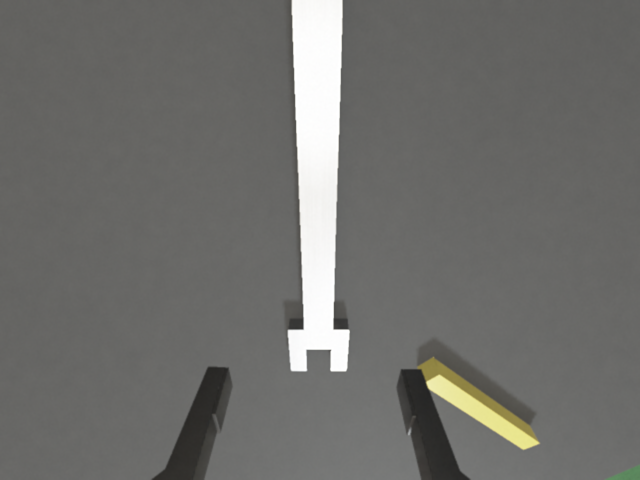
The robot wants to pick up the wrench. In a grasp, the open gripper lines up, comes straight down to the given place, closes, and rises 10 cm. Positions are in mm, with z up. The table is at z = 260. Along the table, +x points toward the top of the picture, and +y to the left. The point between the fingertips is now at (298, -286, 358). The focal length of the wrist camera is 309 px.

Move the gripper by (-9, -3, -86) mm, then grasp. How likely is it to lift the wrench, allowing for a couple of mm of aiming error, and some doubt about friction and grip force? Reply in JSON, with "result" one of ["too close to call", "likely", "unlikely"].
{"result": "too close to call"}

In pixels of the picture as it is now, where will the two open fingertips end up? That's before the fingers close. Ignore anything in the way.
(269, 263) and (371, 264)

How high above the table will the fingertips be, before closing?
12 mm

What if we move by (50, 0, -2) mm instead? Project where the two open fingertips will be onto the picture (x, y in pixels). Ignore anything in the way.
(207, 268) and (418, 271)

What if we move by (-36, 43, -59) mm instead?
(193, 325) and (299, 327)
